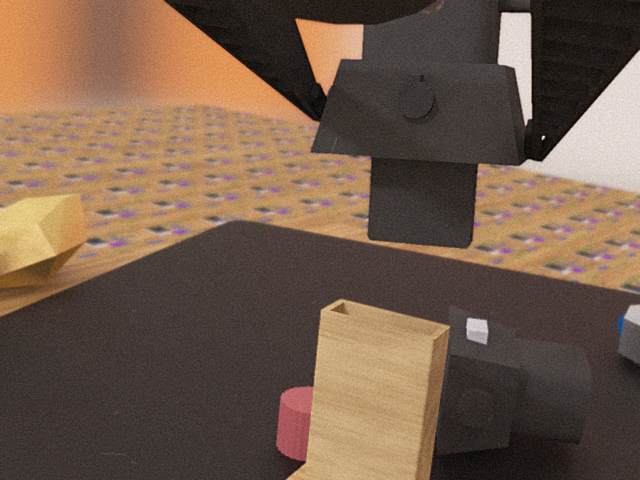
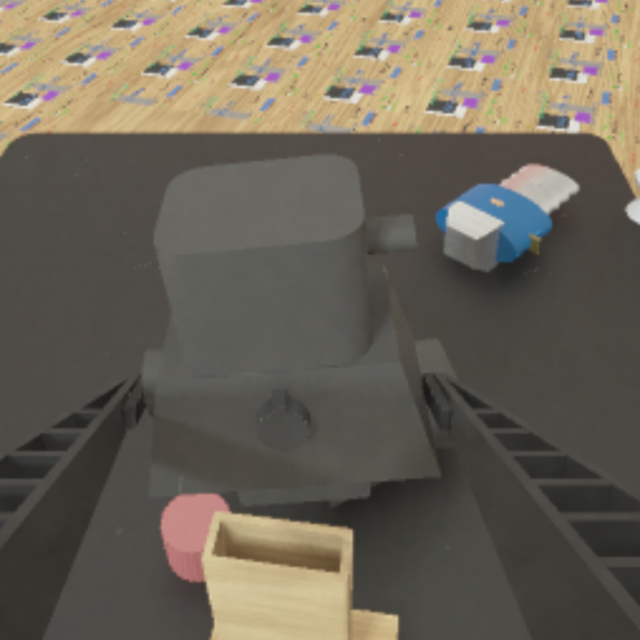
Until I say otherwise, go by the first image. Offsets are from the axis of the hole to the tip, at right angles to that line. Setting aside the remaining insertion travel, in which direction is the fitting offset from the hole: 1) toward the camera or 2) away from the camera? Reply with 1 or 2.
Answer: 1
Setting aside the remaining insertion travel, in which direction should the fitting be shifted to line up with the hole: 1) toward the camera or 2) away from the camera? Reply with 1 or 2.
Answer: 2
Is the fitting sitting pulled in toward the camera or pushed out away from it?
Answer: Pulled in toward the camera, 2.4 mm.
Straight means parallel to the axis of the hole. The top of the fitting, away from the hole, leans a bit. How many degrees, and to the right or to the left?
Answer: 3° to the left
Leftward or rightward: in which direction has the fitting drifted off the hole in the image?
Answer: Rightward
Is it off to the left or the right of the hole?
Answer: right
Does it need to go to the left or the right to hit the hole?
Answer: left
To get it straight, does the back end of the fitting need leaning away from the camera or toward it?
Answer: Toward the camera
